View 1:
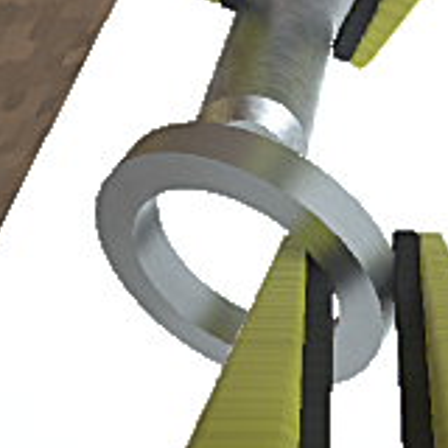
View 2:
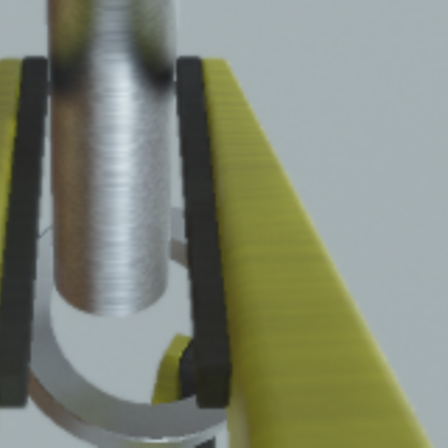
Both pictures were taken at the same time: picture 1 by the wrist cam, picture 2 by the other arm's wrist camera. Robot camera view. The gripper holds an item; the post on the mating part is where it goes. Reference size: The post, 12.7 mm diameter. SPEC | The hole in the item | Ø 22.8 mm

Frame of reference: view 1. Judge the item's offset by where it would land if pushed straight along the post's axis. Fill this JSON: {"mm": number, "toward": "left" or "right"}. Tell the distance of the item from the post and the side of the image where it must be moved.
{"mm": 3.4, "toward": "left"}
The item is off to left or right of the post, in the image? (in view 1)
Right
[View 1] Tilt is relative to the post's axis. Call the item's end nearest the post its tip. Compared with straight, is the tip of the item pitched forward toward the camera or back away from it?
The tip is pitched forward toward the camera.
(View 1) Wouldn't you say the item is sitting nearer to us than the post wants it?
No
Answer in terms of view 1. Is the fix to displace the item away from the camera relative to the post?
No
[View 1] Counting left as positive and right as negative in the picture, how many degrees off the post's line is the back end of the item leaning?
16°
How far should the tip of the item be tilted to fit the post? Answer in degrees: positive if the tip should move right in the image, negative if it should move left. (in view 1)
-16°
